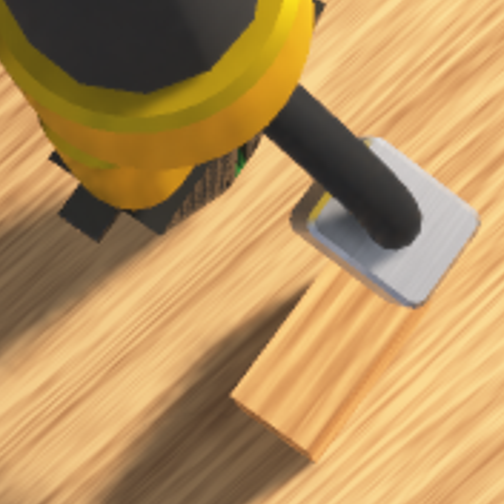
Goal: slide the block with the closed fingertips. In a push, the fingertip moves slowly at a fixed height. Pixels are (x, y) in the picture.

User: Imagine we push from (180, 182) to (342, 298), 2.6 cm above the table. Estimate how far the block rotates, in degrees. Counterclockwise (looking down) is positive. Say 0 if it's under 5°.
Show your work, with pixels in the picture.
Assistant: In the picture, it goes mostly right.
The center of mass is at (332, 350). Projected to the push's height, it's at (331, 346).
The push's line passes above the center of mass.
Pushing right, above the center of mass, turns it clockwise.
Answer: -16
